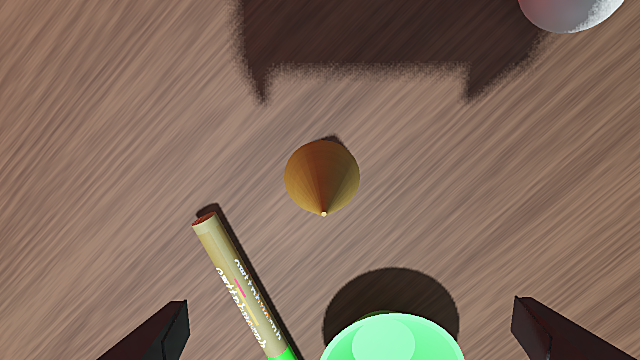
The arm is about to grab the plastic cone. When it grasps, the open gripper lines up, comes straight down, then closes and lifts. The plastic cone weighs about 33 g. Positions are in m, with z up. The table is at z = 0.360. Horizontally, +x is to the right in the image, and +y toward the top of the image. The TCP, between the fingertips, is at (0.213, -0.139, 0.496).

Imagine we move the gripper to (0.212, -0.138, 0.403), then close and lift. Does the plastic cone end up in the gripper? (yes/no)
yes

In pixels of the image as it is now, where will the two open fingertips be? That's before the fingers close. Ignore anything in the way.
(239, 210) and (432, 208)

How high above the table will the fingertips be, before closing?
0.043 m

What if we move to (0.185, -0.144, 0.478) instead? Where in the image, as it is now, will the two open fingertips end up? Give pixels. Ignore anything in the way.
(123, 300) and (409, 297)
